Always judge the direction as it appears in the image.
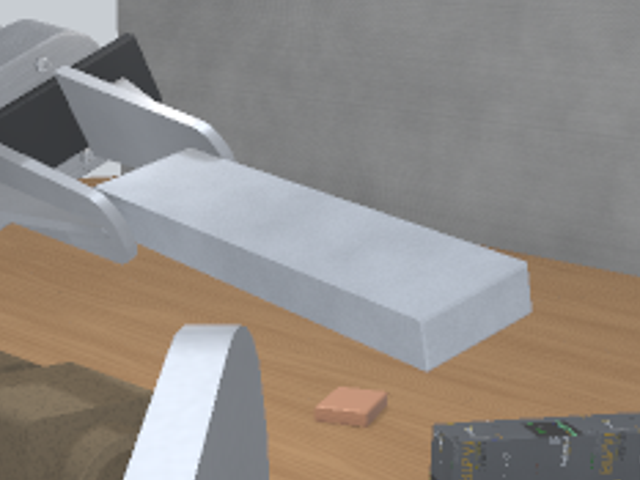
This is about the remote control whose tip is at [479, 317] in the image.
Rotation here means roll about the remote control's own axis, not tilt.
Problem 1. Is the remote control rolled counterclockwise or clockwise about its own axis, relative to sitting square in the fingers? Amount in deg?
11 deg clockwise
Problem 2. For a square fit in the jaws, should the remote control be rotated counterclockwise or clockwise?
Counterclockwise
